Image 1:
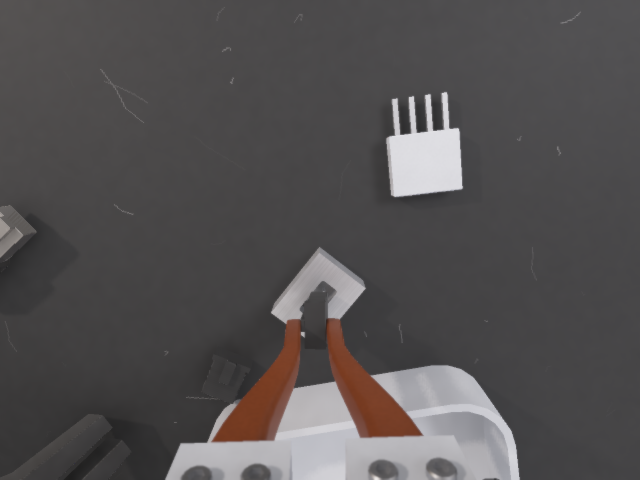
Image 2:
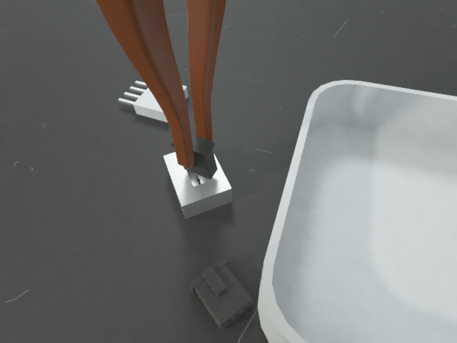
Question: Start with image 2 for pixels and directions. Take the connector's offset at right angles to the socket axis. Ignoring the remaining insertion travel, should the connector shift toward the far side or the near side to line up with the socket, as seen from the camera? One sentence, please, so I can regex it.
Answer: It should shift toward the far side.
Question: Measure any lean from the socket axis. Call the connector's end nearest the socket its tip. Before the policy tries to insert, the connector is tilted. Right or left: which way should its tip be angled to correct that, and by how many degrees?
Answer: Left, 5 degrees
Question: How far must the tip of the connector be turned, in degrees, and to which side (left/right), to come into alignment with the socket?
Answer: 5 degrees, left
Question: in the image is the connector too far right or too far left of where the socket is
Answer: too far right
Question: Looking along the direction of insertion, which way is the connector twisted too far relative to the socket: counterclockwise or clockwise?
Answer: counterclockwise
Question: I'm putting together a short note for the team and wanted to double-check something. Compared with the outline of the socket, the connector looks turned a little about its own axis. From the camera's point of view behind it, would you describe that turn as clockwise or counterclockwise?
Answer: Counterclockwise
